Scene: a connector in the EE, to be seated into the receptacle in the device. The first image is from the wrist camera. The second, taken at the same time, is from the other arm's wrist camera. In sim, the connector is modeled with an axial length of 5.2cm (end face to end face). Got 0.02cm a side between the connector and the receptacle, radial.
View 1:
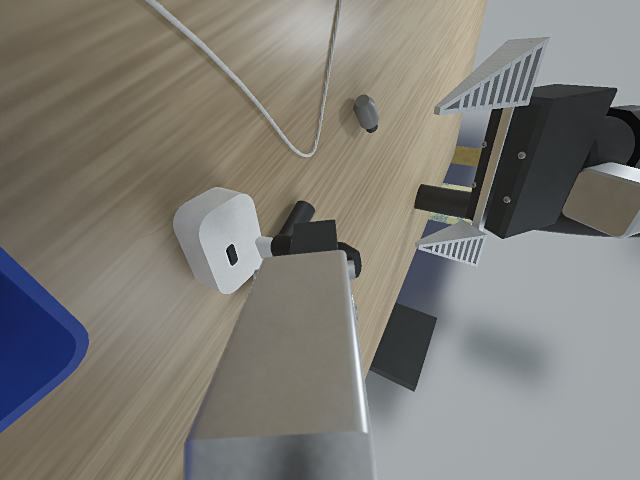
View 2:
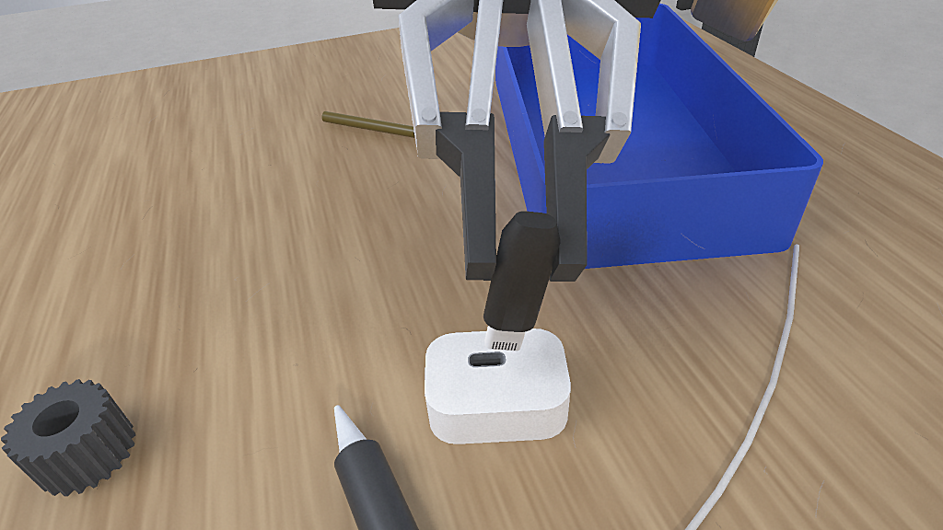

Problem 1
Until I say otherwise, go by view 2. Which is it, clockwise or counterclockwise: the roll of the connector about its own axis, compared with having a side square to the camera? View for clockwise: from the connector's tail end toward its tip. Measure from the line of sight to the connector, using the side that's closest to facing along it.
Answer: counterclockwise
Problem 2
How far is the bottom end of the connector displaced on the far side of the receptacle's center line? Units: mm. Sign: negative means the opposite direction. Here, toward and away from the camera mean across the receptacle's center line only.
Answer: -6.4
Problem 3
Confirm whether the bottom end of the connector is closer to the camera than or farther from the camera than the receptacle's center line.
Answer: closer
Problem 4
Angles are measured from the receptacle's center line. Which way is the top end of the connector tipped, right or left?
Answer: It's tipped right.
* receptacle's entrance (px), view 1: [232, 255]
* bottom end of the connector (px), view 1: [261, 247]
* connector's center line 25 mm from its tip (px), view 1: [302, 254]
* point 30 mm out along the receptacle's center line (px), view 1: [279, 273]
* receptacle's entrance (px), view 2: [486, 359]
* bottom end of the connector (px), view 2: [502, 344]
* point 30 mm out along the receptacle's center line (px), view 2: [483, 299]
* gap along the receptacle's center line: 15.1 mm
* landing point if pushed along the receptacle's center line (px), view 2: [503, 373]
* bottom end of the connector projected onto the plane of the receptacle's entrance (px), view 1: [238, 239]
